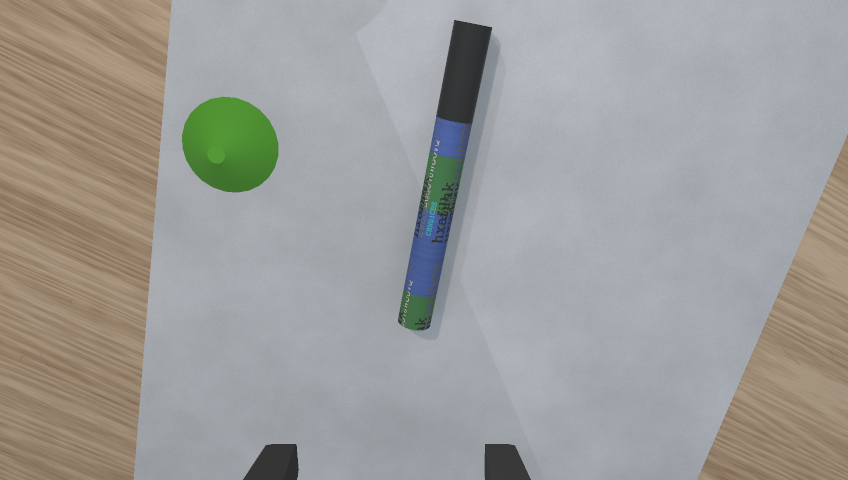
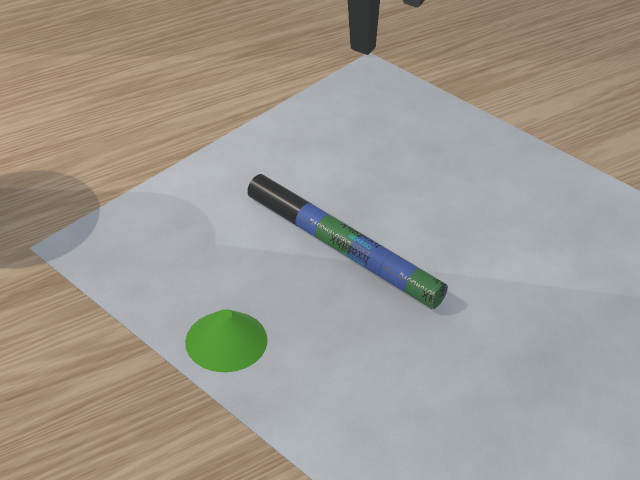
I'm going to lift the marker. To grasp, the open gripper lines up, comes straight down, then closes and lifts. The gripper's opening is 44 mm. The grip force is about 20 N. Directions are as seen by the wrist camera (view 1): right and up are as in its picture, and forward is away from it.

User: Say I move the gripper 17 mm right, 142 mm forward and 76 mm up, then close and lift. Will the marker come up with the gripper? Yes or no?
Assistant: Yes

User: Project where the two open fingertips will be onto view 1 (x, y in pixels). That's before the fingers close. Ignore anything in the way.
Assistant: [395, 185] and [491, 184]

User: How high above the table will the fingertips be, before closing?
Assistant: 5 mm

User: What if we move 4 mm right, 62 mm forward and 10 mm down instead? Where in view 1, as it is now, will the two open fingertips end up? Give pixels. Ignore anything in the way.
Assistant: [346, 425] and [479, 425]

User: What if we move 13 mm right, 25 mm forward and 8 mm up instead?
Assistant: [362, 396] and [523, 396]

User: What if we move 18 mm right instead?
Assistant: [372, 456] and [559, 456]

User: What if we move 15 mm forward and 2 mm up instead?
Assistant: [308, 430] and [479, 430]

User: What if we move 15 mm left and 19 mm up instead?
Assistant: [232, 377] and [418, 377]

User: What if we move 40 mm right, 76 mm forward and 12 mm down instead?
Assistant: [453, 418] and [578, 418]
